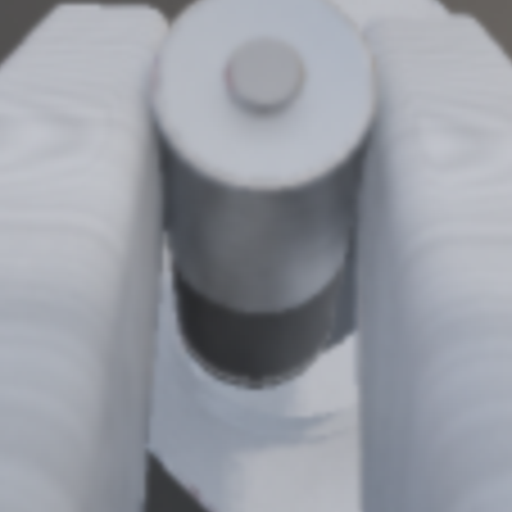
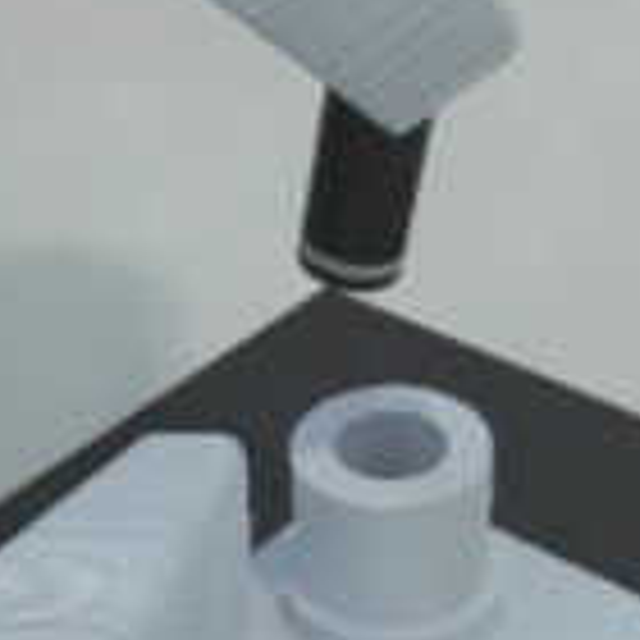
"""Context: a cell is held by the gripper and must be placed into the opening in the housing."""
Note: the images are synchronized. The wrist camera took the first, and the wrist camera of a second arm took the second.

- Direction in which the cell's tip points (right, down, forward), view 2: [-0.21, 0.77, 0.61]
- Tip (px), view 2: [348, 266]
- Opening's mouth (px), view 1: [296, 277]
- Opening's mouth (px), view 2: [391, 444]
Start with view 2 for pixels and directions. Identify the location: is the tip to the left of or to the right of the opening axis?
Left
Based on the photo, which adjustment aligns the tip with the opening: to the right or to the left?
Right
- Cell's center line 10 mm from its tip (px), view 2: [365, 176]
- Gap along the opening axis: 20 mm
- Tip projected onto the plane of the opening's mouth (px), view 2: [355, 430]
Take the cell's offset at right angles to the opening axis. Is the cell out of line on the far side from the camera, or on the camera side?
On the far side from the camera, 3 mm.
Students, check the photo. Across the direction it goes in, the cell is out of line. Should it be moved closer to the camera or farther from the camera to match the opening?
Closer
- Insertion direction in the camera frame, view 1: [0.01, 0.14, 0.99]
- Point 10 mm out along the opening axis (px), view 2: [389, 365]
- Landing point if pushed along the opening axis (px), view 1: [256, 322]
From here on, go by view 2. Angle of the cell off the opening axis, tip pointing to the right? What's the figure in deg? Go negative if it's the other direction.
-12
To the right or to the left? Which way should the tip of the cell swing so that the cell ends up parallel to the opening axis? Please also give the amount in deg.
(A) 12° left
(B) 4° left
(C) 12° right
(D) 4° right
C
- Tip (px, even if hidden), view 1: [254, 312]
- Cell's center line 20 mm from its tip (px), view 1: [258, 228]
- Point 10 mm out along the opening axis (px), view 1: [298, 269]
